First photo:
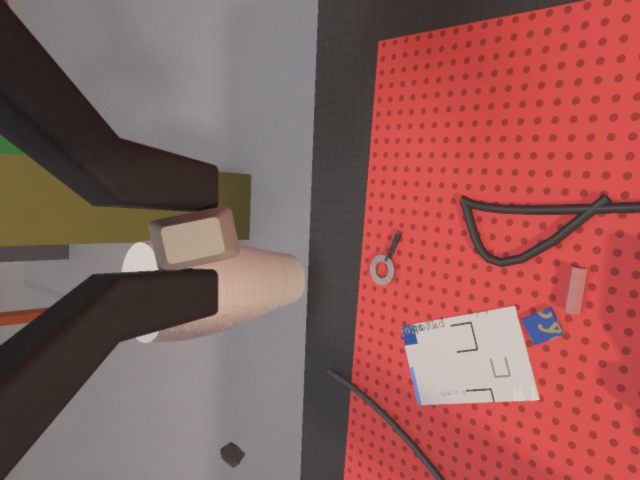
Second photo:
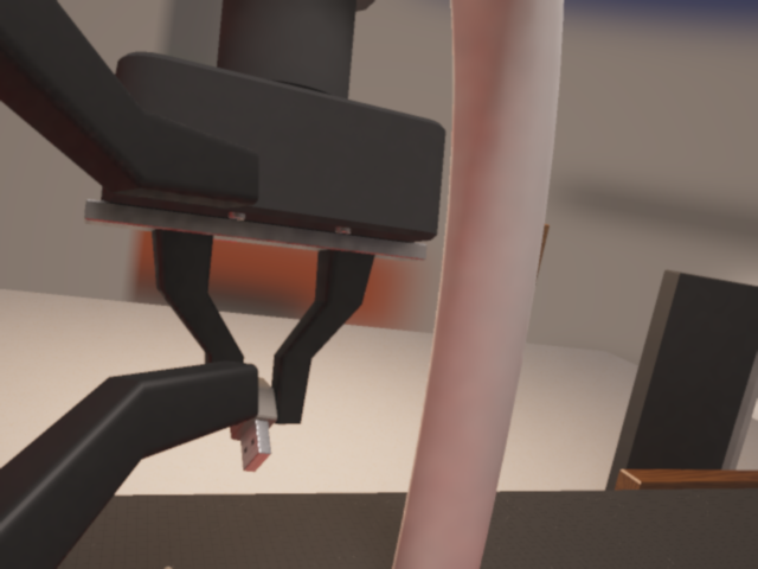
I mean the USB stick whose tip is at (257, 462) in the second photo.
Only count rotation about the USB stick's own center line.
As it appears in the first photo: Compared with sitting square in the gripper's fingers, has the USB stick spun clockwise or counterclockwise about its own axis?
counterclockwise
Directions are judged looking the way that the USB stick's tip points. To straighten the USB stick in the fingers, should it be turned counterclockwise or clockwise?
clockwise
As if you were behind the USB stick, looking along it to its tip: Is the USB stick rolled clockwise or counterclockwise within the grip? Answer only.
counterclockwise
